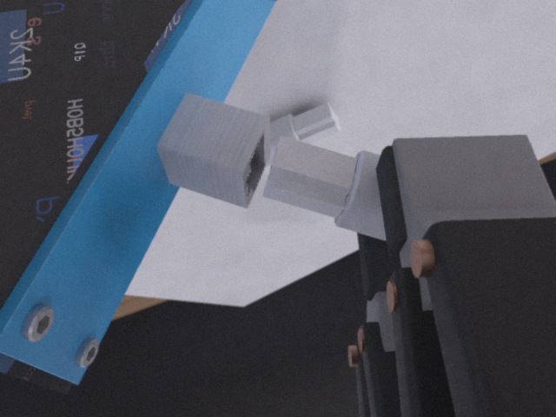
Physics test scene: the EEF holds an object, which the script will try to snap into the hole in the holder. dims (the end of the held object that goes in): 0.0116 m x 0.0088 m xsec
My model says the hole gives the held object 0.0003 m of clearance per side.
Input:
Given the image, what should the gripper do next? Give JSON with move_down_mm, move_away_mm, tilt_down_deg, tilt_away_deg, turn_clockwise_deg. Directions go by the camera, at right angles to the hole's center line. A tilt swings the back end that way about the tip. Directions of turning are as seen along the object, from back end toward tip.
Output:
{"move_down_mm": 0.5, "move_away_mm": 5.0, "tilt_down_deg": 1, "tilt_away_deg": -10, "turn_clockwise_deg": 0}
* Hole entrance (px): (257, 164)
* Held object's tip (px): (271, 165)
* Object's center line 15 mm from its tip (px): (346, 188)
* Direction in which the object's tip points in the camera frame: [-0.96, -0.28, -0.02]
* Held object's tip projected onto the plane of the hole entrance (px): (253, 160)
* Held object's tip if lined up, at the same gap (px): (274, 169)
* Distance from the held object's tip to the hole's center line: 5.0 mm
